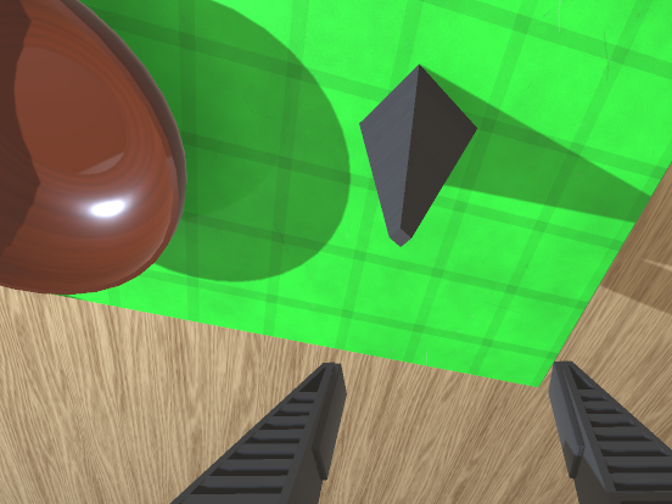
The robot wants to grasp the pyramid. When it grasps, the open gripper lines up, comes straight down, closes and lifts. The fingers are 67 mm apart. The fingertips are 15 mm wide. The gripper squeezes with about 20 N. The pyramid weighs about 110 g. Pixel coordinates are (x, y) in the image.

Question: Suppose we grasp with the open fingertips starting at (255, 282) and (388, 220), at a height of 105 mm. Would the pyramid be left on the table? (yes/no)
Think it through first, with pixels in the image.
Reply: Way in: a finger hits the pyramid at (389, 236).
Answer: yes
